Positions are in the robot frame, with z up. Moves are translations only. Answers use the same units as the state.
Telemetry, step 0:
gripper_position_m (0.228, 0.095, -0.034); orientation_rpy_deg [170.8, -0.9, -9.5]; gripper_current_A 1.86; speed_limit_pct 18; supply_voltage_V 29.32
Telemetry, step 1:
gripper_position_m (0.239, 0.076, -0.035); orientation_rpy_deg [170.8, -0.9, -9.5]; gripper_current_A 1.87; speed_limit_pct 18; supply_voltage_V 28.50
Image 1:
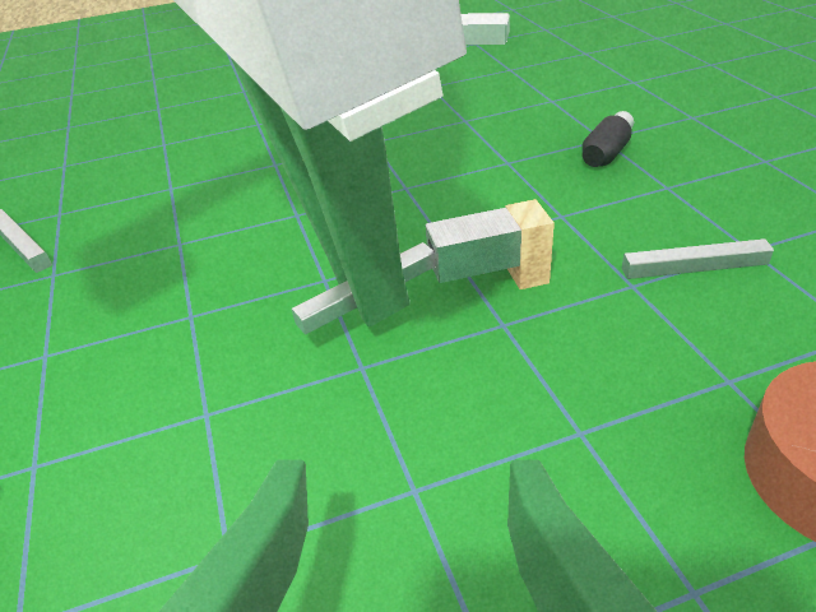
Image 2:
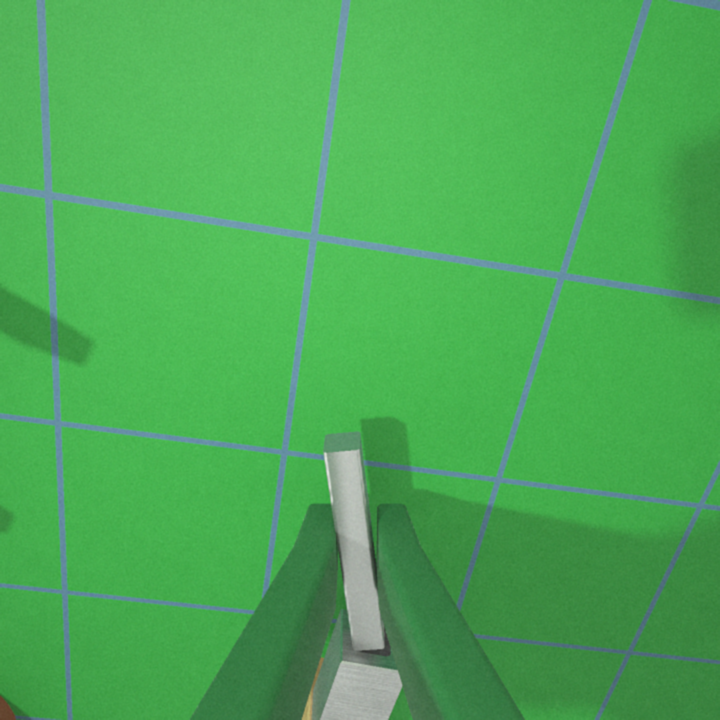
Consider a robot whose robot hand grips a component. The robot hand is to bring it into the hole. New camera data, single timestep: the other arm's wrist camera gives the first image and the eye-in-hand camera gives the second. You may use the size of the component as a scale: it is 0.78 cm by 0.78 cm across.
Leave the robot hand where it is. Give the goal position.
(0.239, 0.076, -0.035)

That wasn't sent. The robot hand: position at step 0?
(0.228, 0.095, -0.034)
